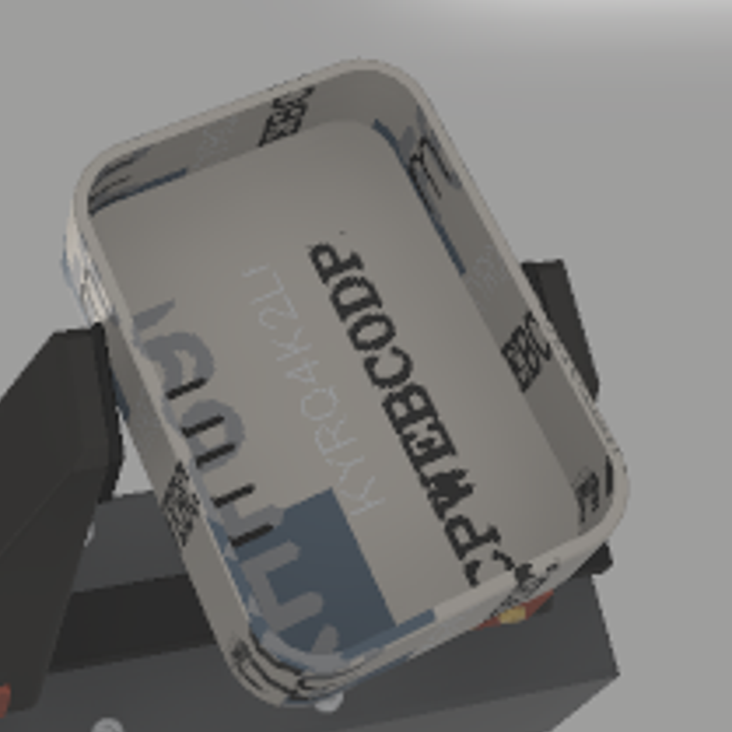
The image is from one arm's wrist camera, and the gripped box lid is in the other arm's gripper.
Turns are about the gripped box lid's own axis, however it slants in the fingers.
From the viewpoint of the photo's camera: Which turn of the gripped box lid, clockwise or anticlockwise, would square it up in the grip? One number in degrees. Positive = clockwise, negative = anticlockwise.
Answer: 13.9
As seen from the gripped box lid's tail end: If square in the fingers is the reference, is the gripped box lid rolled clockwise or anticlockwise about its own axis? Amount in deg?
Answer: Clockwise, 13.9°
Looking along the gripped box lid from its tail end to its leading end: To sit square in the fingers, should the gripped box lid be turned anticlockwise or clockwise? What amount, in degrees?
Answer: Anticlockwise, 13.9°
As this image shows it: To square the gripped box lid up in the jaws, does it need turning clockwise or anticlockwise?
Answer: Clockwise
